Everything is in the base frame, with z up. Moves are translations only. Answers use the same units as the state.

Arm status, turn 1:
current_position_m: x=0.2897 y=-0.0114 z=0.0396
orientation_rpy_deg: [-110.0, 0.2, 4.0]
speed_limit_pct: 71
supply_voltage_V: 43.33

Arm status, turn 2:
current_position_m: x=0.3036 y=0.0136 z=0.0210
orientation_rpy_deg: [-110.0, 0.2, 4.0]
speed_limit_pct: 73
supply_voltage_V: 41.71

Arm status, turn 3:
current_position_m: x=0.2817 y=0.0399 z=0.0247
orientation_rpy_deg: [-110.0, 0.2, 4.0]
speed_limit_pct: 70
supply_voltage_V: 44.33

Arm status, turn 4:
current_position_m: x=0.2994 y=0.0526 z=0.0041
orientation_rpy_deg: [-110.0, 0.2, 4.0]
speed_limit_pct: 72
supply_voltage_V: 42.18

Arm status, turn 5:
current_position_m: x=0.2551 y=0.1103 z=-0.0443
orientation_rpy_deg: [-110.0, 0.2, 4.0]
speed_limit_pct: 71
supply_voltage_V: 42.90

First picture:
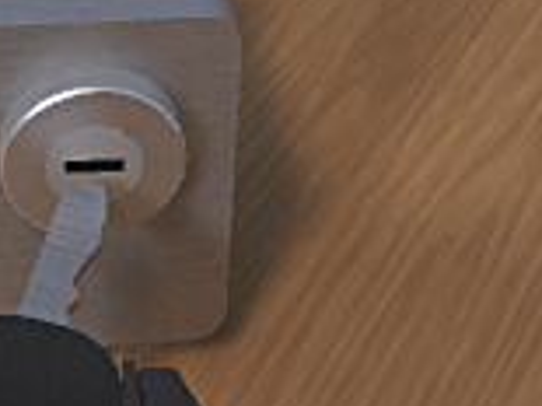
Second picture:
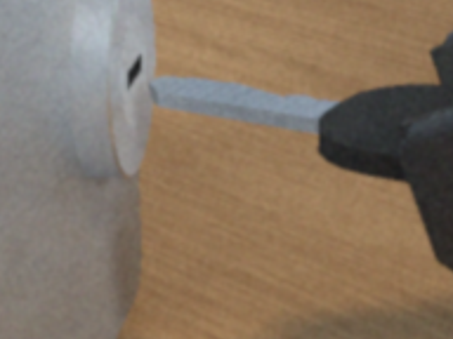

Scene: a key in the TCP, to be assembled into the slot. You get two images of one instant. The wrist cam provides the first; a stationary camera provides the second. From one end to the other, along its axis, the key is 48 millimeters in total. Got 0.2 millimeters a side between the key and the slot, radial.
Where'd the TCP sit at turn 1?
x=0.2897 y=-0.0114 z=0.0396
